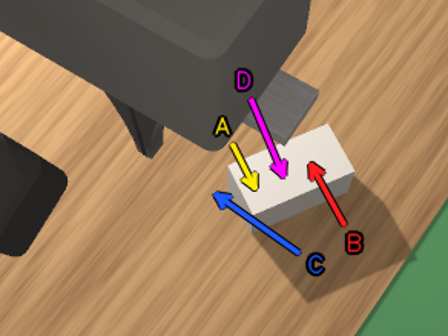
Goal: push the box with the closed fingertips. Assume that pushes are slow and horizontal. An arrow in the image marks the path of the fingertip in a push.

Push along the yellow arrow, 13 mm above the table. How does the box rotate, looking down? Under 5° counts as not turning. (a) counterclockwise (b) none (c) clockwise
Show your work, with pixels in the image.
The push goes from (232, 145) to (254, 187).
In the image, it goes mostly down.
The center of mass is at (289, 179).
The push's line passes left of the center of mass.
Pushing down, left of the center of mass, turns it counterclockwise.
Answer: a
